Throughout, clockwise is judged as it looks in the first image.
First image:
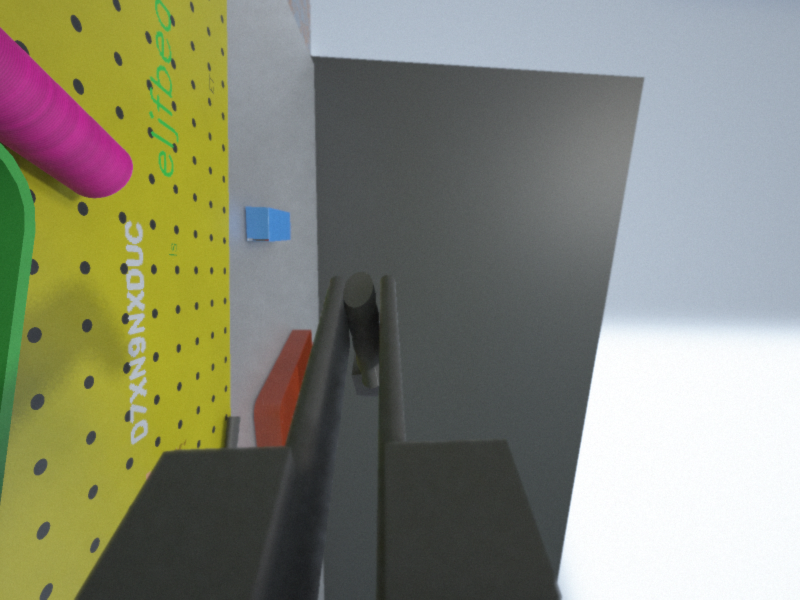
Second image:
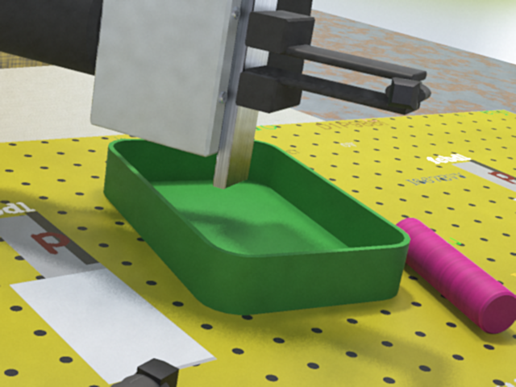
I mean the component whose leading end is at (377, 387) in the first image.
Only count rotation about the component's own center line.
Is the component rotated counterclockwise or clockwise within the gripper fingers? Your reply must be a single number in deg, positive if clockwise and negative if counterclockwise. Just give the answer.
2.4

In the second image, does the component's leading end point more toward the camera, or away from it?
Toward
